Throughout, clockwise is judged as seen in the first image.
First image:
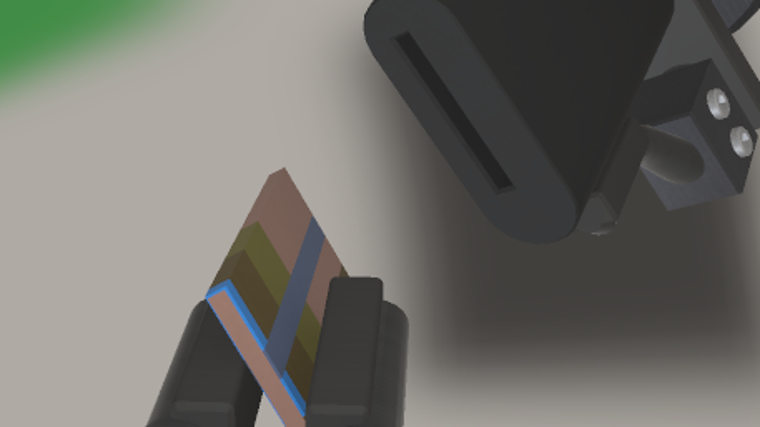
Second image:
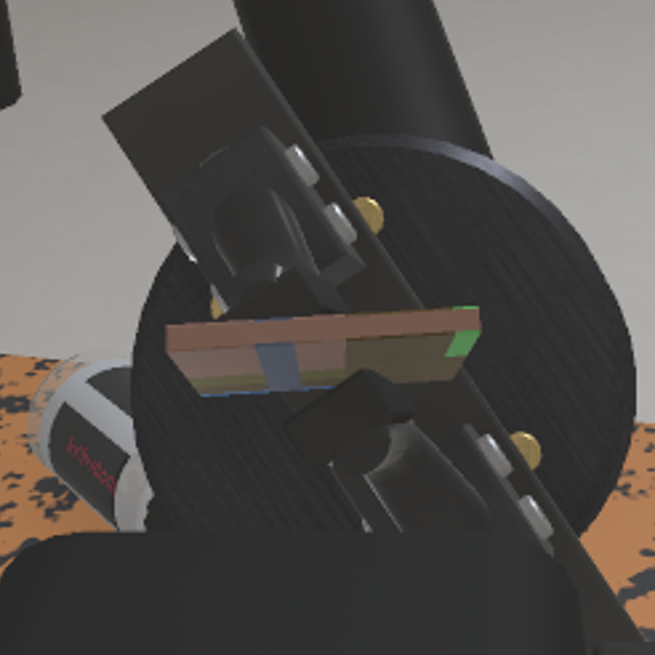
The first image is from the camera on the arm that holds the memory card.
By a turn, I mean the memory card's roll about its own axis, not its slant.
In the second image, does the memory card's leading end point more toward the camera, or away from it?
Toward
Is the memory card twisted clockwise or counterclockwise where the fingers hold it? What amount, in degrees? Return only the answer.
Counterclockwise, 29.6°
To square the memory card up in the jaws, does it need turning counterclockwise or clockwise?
Clockwise
